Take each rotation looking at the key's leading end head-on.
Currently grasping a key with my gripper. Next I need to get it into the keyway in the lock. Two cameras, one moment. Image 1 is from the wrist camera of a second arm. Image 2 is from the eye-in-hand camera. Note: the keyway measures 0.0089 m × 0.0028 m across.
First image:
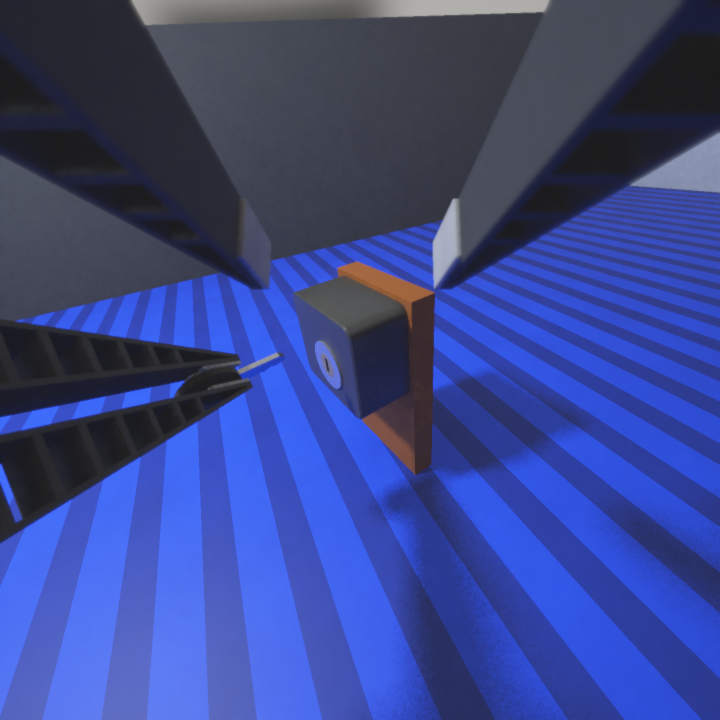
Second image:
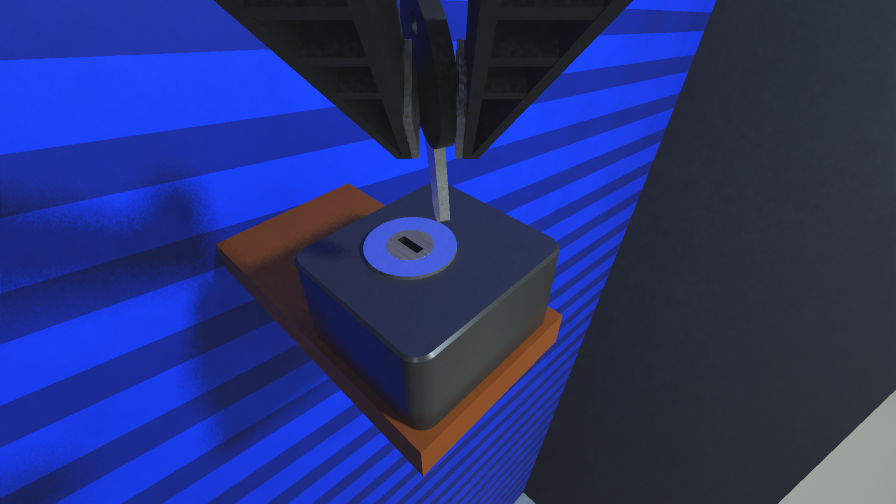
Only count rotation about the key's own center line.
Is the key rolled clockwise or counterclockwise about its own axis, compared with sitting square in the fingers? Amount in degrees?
17 deg clockwise
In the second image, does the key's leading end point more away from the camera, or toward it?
Away
